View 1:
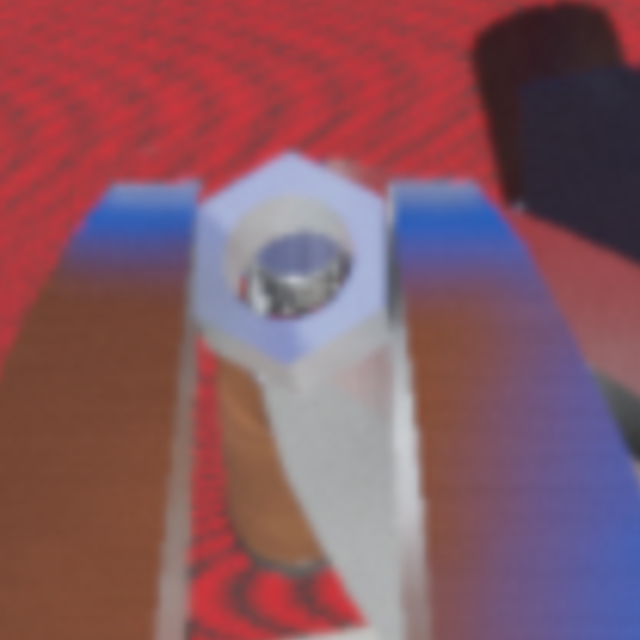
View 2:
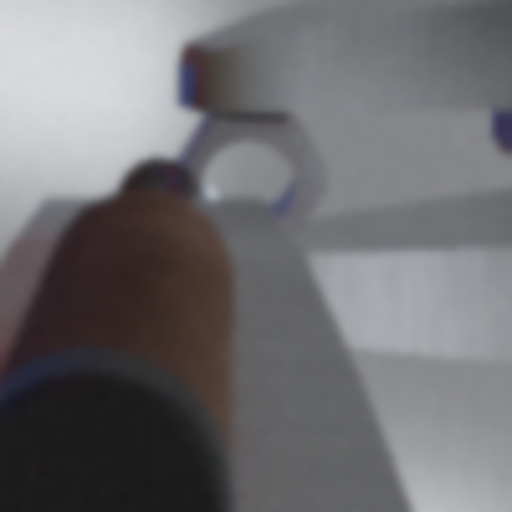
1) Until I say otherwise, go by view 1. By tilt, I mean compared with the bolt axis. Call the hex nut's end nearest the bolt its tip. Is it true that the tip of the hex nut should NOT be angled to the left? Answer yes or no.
no
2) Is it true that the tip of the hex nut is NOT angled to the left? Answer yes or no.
yes
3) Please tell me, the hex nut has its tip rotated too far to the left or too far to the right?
Too far to the right.
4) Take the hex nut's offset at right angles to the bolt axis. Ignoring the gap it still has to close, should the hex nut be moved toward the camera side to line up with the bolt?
No
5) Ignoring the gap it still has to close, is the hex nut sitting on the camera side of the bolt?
Yes
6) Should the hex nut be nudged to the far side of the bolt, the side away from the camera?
Yes
